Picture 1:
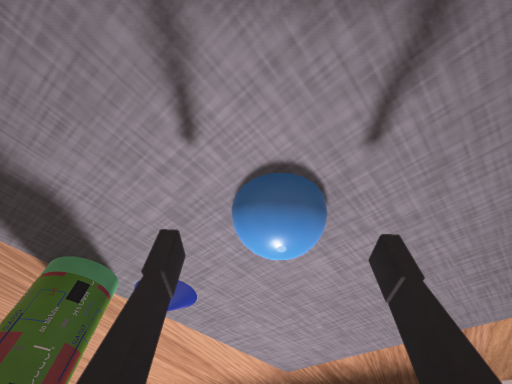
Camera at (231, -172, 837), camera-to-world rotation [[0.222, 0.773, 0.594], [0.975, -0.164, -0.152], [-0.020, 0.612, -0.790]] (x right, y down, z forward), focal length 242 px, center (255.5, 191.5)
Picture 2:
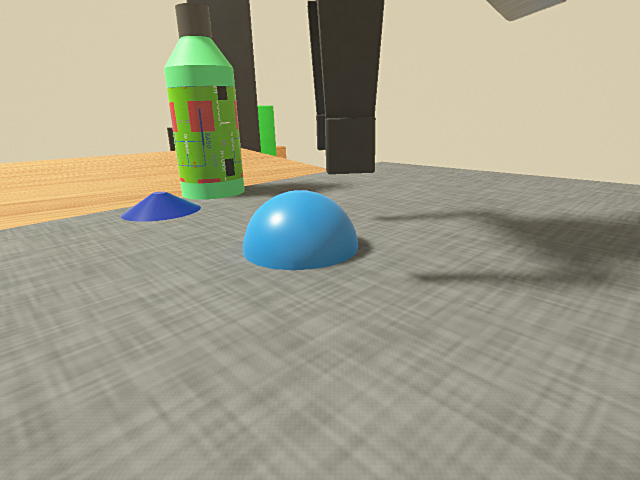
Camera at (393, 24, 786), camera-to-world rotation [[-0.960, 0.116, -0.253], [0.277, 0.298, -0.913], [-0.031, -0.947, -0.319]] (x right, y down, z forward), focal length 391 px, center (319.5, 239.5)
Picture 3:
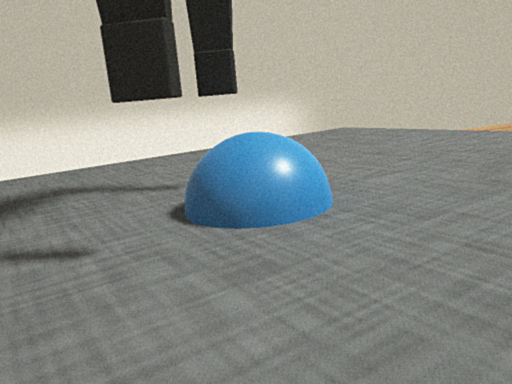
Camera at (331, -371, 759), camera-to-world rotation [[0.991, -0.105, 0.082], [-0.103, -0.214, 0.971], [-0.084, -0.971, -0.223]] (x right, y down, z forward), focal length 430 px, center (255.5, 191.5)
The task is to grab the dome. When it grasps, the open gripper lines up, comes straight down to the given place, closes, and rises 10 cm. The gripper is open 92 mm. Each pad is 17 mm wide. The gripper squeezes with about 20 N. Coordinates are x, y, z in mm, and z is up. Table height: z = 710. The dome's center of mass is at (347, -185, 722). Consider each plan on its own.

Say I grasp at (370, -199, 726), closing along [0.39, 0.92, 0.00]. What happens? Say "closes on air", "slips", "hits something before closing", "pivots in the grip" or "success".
slips

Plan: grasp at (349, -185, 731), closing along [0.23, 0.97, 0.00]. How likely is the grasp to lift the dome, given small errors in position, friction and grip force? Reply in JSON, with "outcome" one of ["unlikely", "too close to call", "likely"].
{"outcome": "unlikely"}
